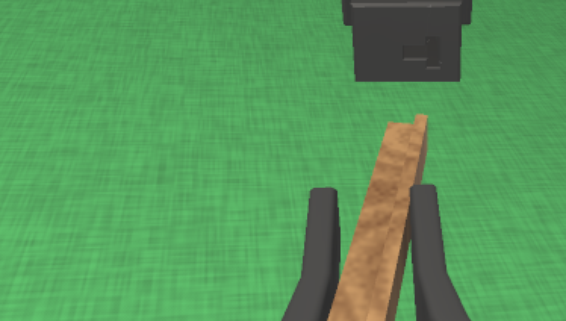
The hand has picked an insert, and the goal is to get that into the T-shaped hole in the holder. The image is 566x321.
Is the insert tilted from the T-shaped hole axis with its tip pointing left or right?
Right
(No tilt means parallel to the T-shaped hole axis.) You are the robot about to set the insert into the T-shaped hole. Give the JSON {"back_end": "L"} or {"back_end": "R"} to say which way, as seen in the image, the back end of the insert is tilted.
{"back_end": "L"}
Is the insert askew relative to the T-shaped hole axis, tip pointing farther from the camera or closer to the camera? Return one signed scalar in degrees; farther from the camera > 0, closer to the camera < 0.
5
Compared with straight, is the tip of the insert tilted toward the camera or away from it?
The tip is tilted 5° away from the camera.
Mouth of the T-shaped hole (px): (421,52)
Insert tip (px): (408,130)
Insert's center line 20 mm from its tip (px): (392,193)
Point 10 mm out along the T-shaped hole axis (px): (422,75)
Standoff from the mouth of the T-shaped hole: 30 mm
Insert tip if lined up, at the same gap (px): (424,130)
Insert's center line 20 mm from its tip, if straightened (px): (408,202)
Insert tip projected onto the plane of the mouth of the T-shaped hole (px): (407,52)
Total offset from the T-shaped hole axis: 3 mm
